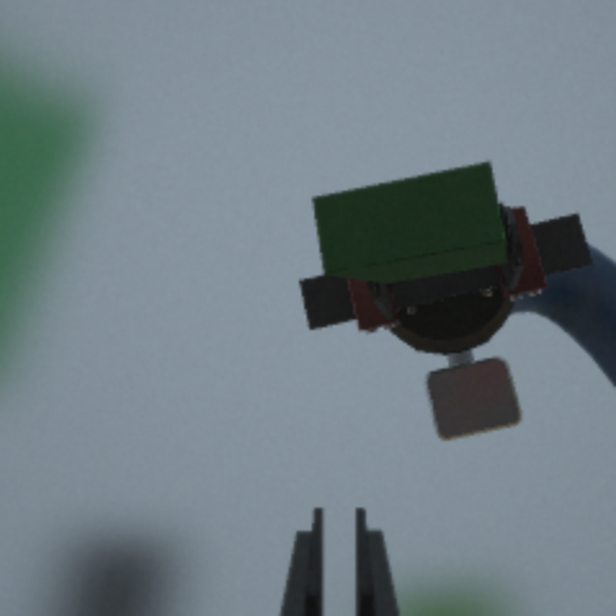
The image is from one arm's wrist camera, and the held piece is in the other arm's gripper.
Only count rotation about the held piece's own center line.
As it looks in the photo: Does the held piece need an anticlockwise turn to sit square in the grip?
yes
